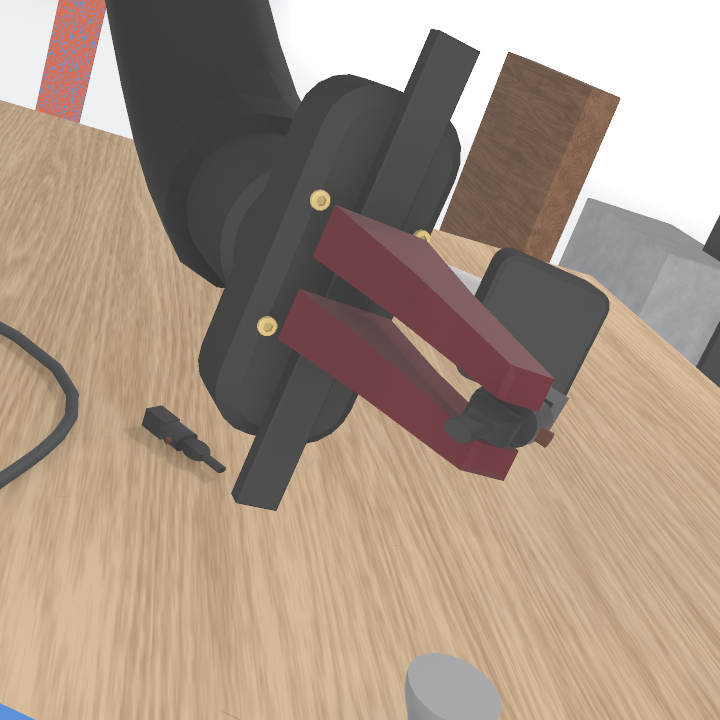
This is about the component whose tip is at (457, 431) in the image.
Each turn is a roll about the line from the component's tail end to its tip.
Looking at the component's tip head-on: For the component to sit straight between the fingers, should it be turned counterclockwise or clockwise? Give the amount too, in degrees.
4.3° counterclockwise
